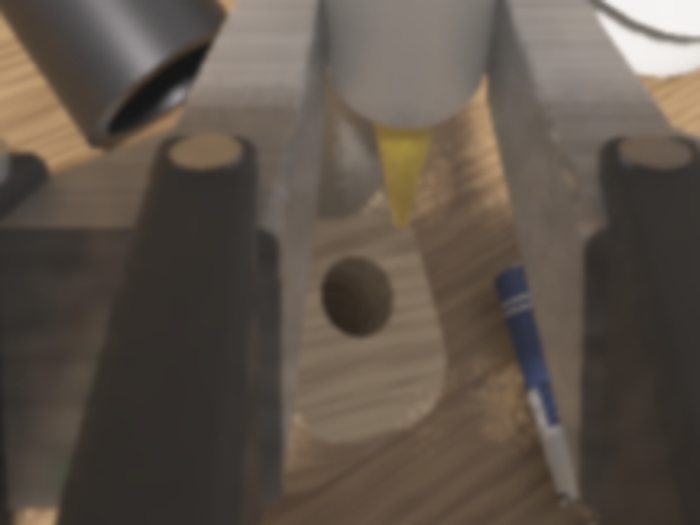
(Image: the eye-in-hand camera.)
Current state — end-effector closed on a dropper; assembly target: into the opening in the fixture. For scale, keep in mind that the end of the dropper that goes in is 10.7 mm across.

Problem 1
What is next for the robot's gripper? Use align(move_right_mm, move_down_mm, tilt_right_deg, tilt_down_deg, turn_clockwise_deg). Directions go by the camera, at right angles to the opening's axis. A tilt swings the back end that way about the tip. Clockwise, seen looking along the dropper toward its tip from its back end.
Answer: align(2.5, 1.7, 18, 2, 0)
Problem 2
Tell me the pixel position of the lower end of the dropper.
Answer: (401, 221)
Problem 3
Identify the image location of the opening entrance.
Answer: (357, 295)
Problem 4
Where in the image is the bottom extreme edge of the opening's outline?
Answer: (357, 337)
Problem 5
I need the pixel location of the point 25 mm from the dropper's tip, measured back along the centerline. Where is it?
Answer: (403, 146)
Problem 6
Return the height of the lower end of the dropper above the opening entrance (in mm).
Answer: 30.0
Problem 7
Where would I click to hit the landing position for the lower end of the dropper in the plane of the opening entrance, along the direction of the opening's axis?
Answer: (343, 283)
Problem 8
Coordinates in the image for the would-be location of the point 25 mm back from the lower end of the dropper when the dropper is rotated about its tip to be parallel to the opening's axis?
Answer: (461, 156)
